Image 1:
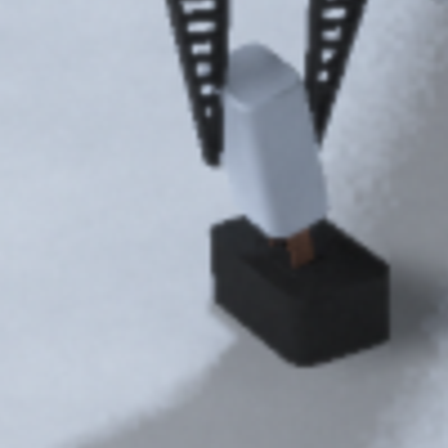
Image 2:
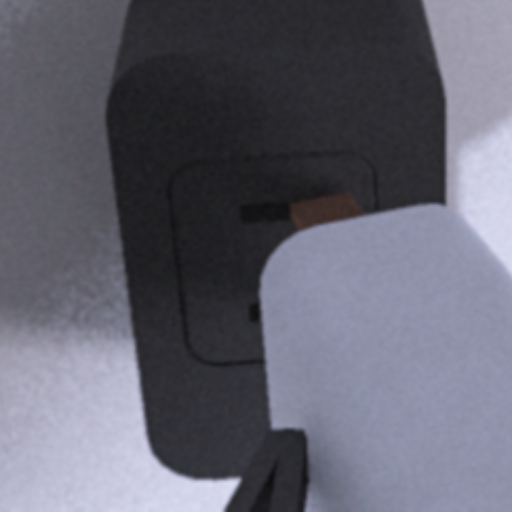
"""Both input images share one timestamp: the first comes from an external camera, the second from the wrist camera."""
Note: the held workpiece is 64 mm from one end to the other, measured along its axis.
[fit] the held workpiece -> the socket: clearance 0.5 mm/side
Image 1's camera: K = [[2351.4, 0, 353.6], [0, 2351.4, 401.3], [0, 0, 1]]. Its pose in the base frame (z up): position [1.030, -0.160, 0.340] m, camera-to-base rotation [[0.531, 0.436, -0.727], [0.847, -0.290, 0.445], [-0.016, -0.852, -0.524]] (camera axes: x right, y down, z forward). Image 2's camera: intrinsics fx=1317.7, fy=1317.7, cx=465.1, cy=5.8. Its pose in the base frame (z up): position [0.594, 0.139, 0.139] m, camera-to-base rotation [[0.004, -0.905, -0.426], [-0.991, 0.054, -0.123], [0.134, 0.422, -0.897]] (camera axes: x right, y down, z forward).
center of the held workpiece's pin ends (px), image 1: [292, 251]
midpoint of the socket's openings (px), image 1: [304, 250]
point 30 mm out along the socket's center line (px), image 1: [301, 156]
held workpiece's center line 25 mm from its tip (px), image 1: [277, 184]
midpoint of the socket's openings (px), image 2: [278, 262]
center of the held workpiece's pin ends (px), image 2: [323, 257]
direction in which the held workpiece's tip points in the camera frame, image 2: [-0.36, -0.29, 0.88]
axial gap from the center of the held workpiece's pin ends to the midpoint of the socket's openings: 1.6 mm
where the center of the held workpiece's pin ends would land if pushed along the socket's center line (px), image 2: [322, 248]
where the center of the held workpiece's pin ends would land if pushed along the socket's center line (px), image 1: [293, 256]
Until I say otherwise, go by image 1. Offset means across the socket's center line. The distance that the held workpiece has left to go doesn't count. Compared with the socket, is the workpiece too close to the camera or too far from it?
Too close
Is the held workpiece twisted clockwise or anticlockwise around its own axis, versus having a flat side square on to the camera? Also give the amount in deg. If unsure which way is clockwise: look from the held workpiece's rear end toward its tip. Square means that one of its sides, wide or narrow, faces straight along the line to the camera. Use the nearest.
Unclear from this view: somewhere between 11° clockwise and 31° anticlockwise. A closer look or another angle would help.
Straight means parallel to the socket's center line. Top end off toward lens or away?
toward
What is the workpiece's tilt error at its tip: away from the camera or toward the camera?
The tip is off by 13° away from the camera.
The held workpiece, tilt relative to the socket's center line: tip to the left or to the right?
right
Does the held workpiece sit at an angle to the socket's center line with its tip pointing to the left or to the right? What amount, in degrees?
9° right
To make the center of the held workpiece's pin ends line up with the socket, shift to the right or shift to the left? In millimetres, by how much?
3.4 mm right
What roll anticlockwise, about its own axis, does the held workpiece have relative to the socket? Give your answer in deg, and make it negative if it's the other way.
0
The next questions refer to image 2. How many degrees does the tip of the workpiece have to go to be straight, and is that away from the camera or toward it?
7°, toward the camera
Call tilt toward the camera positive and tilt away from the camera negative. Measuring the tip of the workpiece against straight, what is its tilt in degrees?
-7°
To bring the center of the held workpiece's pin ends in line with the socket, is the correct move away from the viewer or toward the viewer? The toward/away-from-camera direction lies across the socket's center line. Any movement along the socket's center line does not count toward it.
away
